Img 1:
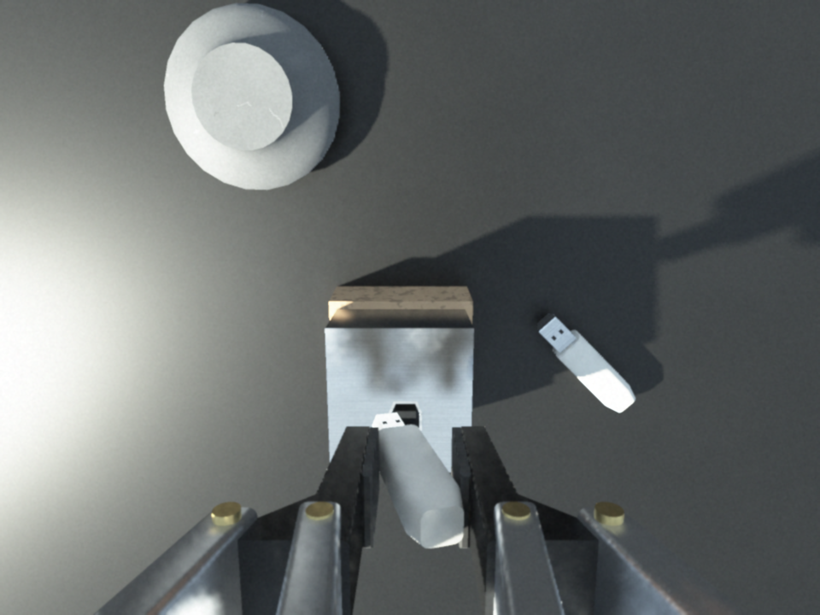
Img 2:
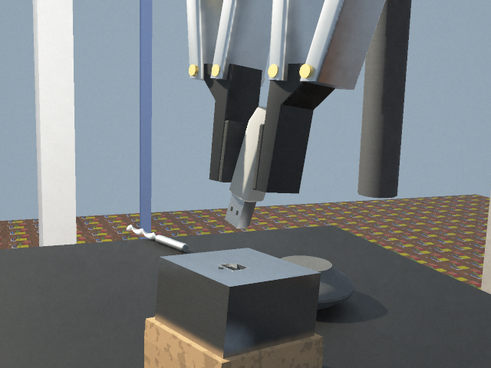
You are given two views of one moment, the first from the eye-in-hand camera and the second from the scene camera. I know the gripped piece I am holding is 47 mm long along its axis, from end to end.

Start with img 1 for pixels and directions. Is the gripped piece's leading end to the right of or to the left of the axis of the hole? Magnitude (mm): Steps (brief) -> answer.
Tip at (386, 426), hole at (405, 415)
Gap along the axis ≈ 15.6 mm
Pushed straight in, it lands at (388, 403)
Its miss has a component of 17.3 px left
Scale that way ≈ 3.32 px/mm
Offset = 17.3 / 3.32 = 5.2 mm
=> 5.2 mm left
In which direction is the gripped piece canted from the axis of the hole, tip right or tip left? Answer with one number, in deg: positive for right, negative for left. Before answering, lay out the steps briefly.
Tip at (386, 426)
30 mm back along its center line: (417, 482)
If it were straight, that would be at (380, 486)
The difference has a component of 36.9 px right
At about 4.6 px/mm, that's 36.9 / 4.6 = 8.0 mm
Its back end leans asin(8.0 / 30) = 15° that way, so its tip points left
=> -15
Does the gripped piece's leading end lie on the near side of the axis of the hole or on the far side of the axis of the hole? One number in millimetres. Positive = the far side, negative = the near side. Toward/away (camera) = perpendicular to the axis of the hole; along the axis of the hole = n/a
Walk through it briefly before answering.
Img 1: tip at (386, 426), hole at (405, 415)
Img 2: tip at (237, 223), hole at (234, 266)
Let g be the gap along the axis, d the offset away from img 1's camera, and s the offset to the right in img 1
s ≈ -5.2 mm
In img 1 it looks 2.8 mm out along the axis: 0.41 g + 0.91 d + 0.04 s = 2.8
In img 2 it looks 16.8 mm out along the axis: 0.97 g - 0.15 d - 0.2 s = 16.8
Solving: g = 15.7 mm, d = -3.8 mm
=> -3.8
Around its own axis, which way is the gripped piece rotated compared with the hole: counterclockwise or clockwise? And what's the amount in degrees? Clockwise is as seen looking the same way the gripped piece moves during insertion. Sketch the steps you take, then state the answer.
Across its tip, its midline runs from (372, 427) to (400, 424)
Matched to the hole, that would run from (372, 427) to (400, 424)
So it's rolled about 0°
=> 0 deg
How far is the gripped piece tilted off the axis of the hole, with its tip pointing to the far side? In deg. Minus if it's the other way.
1
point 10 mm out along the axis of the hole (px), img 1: (405, 430)
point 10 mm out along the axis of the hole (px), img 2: (236, 241)
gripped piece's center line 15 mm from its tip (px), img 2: (248, 188)
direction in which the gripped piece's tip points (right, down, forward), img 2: [-0.27, 0.91, 0.30]
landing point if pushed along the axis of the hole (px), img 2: (234, 262)
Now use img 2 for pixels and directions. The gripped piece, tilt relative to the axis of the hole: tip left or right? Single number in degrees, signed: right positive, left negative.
-11
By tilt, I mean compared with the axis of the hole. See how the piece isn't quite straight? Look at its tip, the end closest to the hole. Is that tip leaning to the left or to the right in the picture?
Left
